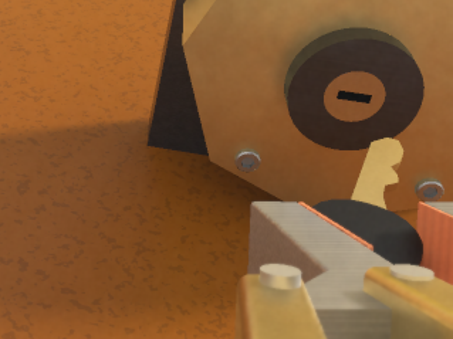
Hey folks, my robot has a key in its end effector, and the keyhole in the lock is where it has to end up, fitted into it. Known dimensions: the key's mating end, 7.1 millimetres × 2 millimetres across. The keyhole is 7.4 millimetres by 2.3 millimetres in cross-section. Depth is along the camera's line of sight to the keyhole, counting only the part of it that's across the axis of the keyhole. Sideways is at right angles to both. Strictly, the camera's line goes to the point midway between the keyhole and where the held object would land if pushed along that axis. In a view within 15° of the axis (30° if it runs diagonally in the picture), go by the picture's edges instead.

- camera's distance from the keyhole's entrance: 20.0 cm
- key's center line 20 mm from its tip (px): [372, 200]
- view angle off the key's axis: 34 deg
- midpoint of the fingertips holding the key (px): [357, 243]
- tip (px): [391, 142]
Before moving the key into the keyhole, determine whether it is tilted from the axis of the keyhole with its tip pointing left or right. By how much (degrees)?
right, 20 deg
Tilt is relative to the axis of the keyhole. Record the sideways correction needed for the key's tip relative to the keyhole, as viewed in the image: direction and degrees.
Left, 20°
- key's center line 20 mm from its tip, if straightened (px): [415, 199]
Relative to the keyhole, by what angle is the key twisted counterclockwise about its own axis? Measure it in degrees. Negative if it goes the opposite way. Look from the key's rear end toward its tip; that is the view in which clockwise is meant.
4
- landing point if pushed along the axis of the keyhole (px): [370, 91]
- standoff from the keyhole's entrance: 22.4 mm
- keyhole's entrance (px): [354, 96]
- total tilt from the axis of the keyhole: 20 deg
